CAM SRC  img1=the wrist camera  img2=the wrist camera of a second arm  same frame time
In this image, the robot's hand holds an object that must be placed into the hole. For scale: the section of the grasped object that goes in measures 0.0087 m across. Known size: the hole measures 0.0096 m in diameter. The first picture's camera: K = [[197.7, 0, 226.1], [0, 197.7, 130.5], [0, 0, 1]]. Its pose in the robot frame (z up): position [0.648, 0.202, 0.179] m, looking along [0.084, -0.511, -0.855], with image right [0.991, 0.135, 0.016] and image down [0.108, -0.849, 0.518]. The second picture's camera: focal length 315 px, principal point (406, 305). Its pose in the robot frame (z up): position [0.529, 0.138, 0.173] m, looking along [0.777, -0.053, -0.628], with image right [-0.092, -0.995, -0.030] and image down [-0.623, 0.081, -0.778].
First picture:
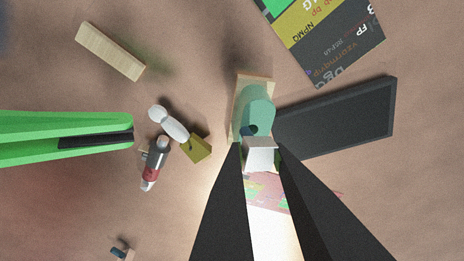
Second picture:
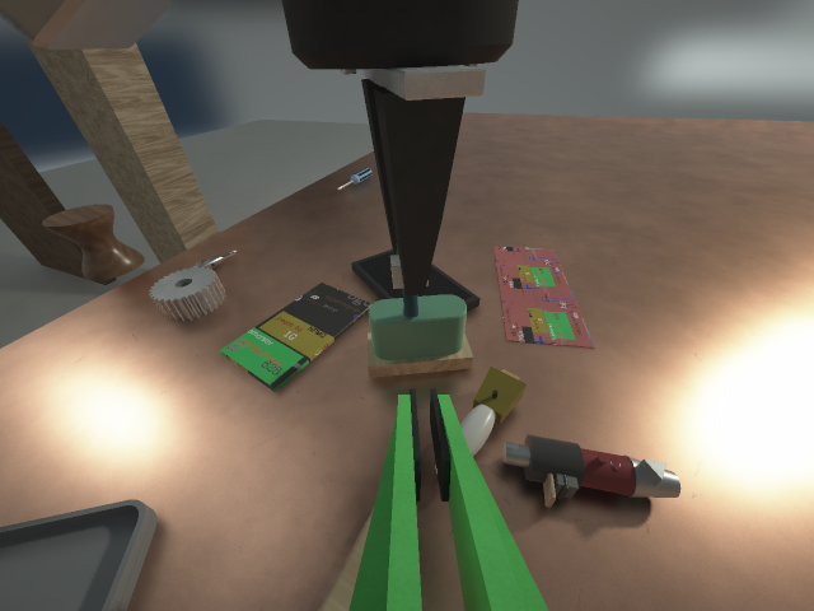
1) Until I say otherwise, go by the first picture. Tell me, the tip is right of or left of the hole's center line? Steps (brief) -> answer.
Tip at (244, 131), hole at (252, 129)
Gap along the axis ≈ 2.3 mm
Pushed straight in, it lands at (244, 129)
Its miss has a component of 7.8 px left
Scale that way ≈ 1.27 px/mm
Offset = 7.8 / 1.27 = 6.1 mm
Final answer: left

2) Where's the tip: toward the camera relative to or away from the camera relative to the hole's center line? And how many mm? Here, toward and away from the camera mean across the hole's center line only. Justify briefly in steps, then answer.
The first picture: tip at (244, 131), hole at (252, 129)
The second picture: tip at (411, 314), hole at (409, 310)
Let g be the gap along the axis, d the offset away from the first picture's camera, and s the offset to the right in the first picture
s ≈ -6.1 mm
In the first picture it looks -0.4 mm out along the axis: 0.53 g + 0.85 d + 0.03 s = -0.4
In the second picture it looks -2.2 mm out along the axis: 0.77 g + 0.28 d + 0.58 s = -2.2
Solving: g = 2.4 mm, d = -1.7 mm
Final answer: toward, 1.7 mm

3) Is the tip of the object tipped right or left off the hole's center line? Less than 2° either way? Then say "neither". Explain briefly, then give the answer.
Tip at (244, 131)
30 mm back along its center line: (257, 154)
If it were straight, that would be at (248, 154)
The difference has a component of 8.7 px right
At about 1.55 px/mm, that's 8.7 / 1.55 = 5.6 mm
Its back end leans asin(5.6 / 30) = 11° that way, so its tip points left
Final answer: left
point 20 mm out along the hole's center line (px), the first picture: (255, 144)
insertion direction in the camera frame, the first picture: [-0.02, -0.52, 0.86]
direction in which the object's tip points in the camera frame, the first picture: [-0.21, -0.52, 0.83]
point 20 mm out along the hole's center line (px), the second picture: (408, 284)
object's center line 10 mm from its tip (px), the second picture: (410, 299)
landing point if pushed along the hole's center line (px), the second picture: (411, 317)
